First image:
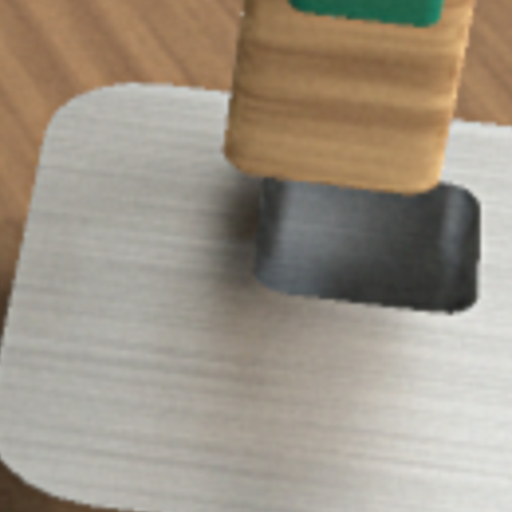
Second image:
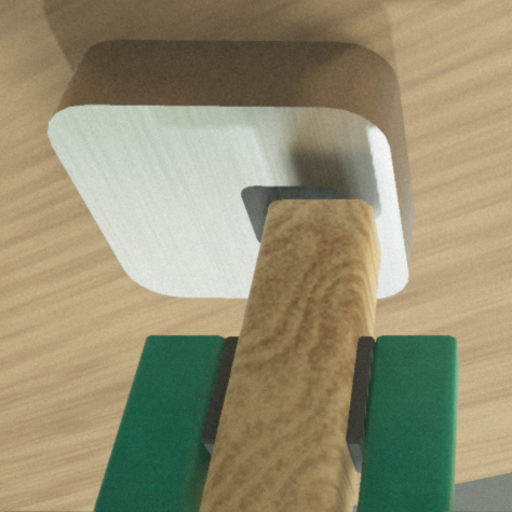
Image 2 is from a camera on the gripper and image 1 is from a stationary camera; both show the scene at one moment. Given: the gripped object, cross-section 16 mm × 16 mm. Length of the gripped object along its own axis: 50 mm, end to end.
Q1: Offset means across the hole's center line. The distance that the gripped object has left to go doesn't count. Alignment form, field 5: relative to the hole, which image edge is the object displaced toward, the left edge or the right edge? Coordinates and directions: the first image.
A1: Left edge
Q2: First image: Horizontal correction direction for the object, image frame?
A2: right
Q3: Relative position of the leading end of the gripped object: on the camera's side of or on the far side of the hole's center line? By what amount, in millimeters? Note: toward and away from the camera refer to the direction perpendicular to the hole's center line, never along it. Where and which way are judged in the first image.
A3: 5.9 mm to the far side
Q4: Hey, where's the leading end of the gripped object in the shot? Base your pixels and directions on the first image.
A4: [333, 130]
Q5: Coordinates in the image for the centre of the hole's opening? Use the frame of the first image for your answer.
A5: [368, 237]
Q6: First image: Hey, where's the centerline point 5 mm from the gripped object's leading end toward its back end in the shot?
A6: [342, 74]
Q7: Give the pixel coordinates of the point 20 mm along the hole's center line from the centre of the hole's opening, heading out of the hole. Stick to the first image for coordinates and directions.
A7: [409, 8]
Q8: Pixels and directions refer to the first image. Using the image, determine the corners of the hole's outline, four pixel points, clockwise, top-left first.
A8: [265, 160], [481, 186], [478, 318], [250, 289]
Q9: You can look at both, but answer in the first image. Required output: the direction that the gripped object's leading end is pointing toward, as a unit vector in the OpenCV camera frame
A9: [-0.04, 0.76, 0.65]
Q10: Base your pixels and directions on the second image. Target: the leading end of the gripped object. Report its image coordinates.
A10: [327, 228]
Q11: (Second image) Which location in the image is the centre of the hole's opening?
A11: [298, 219]
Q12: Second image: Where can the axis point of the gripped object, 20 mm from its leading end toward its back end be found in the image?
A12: [309, 337]
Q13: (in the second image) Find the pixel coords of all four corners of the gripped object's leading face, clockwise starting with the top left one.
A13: [273, 199], [367, 199], [378, 255], [291, 255]
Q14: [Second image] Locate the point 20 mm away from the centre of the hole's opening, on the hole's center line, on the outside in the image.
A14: [276, 321]
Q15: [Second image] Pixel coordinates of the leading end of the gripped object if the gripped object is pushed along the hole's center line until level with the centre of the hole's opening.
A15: [332, 205]
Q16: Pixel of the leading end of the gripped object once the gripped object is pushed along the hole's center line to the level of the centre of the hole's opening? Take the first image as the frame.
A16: [324, 183]
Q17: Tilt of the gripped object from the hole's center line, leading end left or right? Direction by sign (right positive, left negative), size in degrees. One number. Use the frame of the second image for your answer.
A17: -1
